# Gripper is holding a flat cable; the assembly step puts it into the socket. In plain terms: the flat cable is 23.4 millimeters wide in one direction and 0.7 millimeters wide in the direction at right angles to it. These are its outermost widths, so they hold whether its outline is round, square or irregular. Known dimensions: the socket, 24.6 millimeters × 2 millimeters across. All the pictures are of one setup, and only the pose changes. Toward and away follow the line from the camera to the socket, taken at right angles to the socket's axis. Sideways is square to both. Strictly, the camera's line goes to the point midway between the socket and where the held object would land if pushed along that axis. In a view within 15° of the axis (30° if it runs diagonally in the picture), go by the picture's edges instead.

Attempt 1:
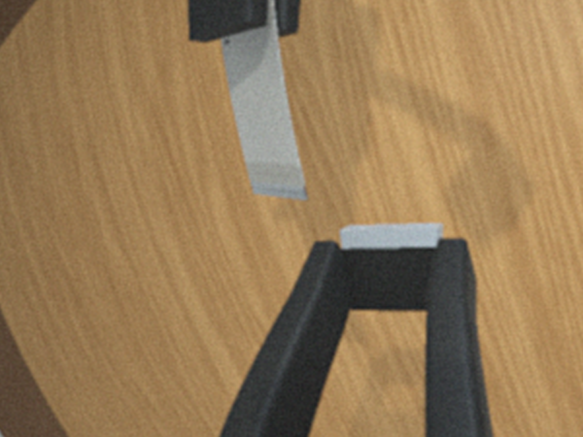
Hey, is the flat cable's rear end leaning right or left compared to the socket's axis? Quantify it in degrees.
left, 7 degrees
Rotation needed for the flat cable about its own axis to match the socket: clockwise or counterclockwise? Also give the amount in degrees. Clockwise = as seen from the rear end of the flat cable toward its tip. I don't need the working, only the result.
counterclockwise, 17 degrees

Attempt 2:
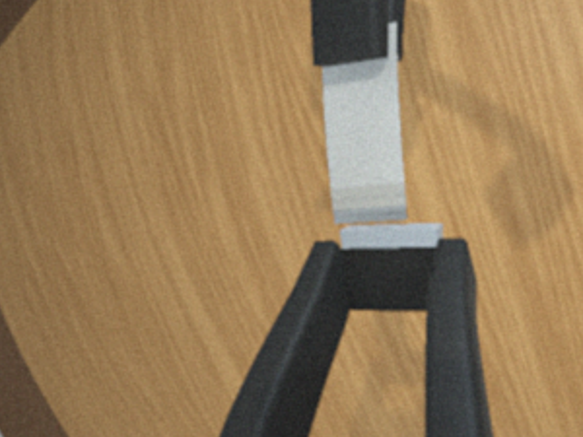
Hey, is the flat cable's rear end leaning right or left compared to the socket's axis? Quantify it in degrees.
left, 1 degree
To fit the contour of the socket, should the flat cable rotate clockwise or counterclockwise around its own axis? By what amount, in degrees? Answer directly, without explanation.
counterclockwise, 6 degrees

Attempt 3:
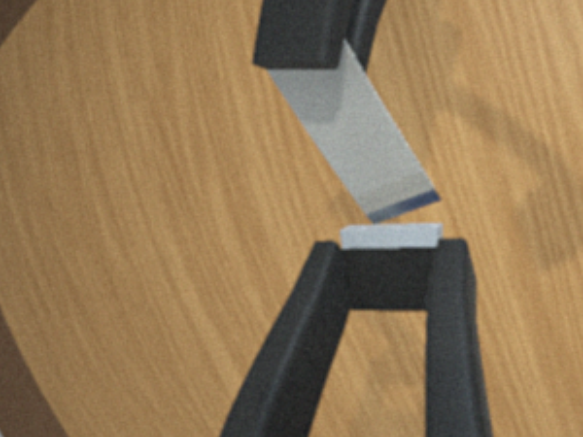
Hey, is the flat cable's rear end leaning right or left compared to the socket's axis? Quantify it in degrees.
left, 28 degrees
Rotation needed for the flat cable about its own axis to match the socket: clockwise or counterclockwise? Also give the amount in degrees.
counterclockwise, 8 degrees

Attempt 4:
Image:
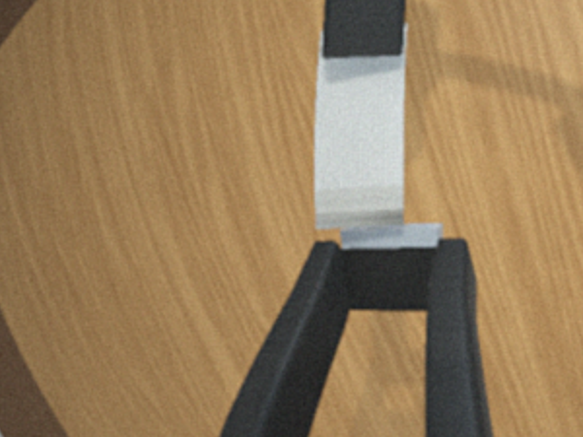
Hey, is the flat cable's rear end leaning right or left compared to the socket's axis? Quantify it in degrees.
right, 4 degrees
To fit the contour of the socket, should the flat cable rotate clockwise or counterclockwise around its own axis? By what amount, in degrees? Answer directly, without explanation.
clockwise, 13 degrees

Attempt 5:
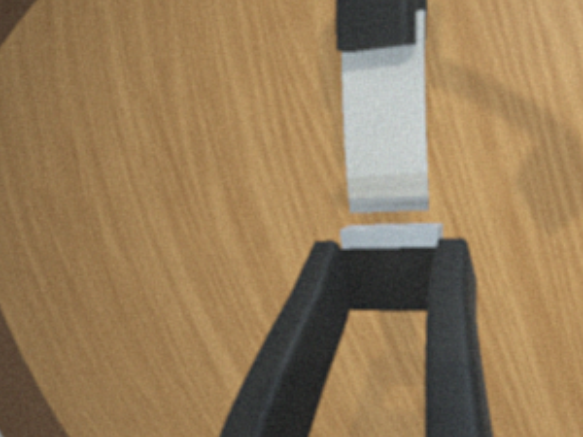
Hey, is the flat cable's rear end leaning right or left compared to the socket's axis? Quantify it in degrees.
0 degrees
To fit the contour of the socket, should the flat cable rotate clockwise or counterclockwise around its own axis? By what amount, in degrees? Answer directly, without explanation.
0 degrees

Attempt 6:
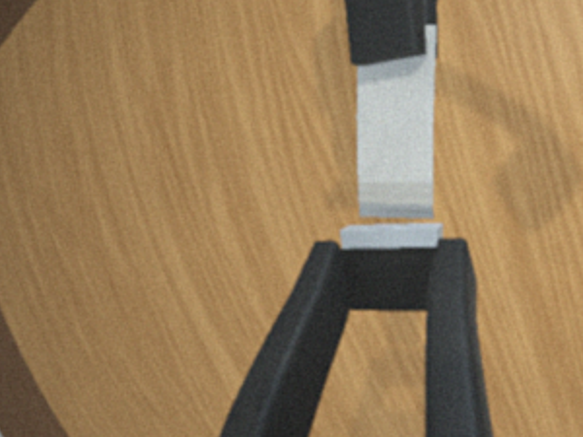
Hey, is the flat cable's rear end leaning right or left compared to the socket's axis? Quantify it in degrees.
right, 2 degrees
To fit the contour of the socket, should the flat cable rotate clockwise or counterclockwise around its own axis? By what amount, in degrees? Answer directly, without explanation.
counterclockwise, 5 degrees

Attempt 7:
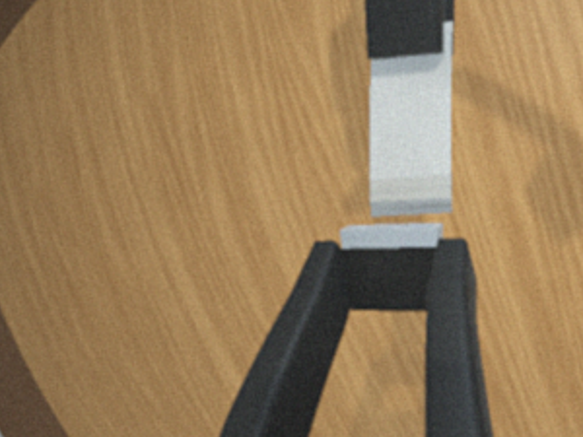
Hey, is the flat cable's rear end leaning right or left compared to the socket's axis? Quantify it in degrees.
right, 3 degrees
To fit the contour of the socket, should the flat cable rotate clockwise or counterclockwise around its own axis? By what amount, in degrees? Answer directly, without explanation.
counterclockwise, 1 degree

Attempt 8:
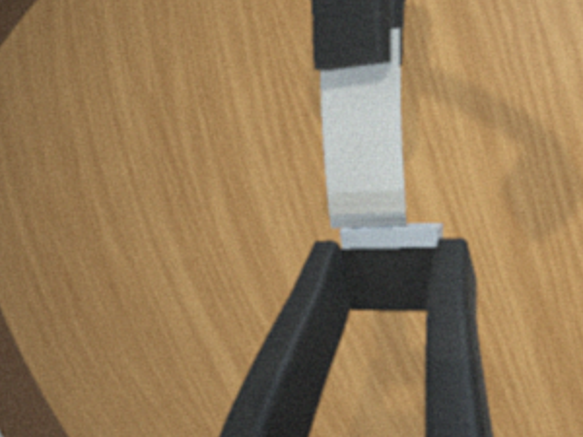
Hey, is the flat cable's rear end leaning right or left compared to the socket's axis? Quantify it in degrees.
0 degrees
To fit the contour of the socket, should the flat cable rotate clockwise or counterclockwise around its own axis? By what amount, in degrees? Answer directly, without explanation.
0 degrees
